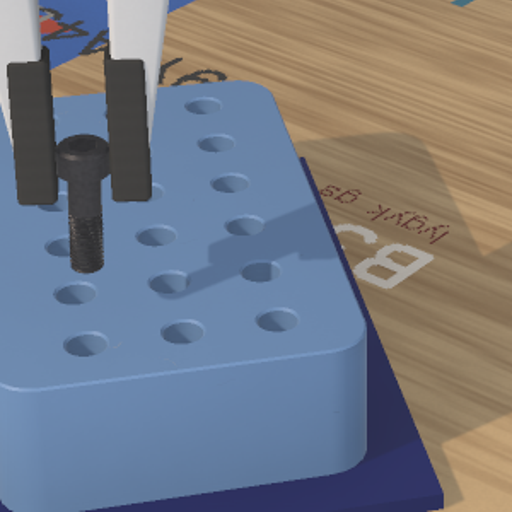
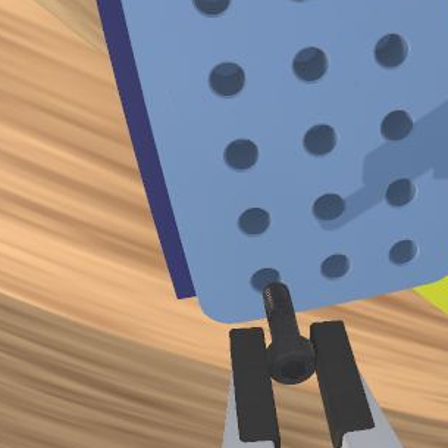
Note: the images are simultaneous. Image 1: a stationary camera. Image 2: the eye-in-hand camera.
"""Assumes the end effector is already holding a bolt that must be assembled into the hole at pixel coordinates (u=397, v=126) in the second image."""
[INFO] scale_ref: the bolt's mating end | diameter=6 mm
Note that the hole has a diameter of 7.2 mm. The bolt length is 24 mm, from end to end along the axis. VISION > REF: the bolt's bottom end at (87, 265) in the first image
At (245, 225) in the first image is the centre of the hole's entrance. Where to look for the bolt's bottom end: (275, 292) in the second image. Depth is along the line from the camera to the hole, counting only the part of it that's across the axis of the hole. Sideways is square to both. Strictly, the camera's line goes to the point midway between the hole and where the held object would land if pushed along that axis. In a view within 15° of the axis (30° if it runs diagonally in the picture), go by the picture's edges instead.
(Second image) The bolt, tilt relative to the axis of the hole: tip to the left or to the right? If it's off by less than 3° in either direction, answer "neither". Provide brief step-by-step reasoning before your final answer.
Tip at (275, 292)
20 mm back along its center line: (290, 354)
If it were straight, that would be at (287, 356)
The difference has a component of 2.6 px to the right
At about 5.12 px/mm, that's 2.6 / 5.12 = 0.5 mm
Its rear end leans asin(0.5 / 20) = 1° that way, so its tip points to the left
Answer: neither

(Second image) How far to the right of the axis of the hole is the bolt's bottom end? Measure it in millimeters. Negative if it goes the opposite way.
-38.2

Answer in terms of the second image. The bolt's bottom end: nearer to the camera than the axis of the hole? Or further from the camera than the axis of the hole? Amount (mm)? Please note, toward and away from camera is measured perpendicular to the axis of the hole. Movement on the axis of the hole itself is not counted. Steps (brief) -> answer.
The second image: tip at (275, 292), hole at (397, 126)
The first image: tip at (87, 265), hole at (245, 225)
Let g be the gap along the axis, d the offset away from the second image's camera, and s the offset to the right in the second image
s ≈ -38.2 mm
In the second image it looks 13.2 mm out along the axis: 0.5 g + 0.83 d + 0.25 s = 13.2
In the first image it looks -6.2 mm out along the axis: 0.86 g - 0.47 d + 0.19 s = -6.2
Solving: g = 12.2 mm, d = 20.1 mm
Answer: 20.1 mm further
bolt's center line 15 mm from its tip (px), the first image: (84, 191)
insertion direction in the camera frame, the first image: [-0.04, 0.88, 0.47]
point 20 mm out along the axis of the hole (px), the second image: (428, 168)
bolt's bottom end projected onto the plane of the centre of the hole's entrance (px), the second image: (269, 259)
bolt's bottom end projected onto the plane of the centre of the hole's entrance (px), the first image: (91, 323)
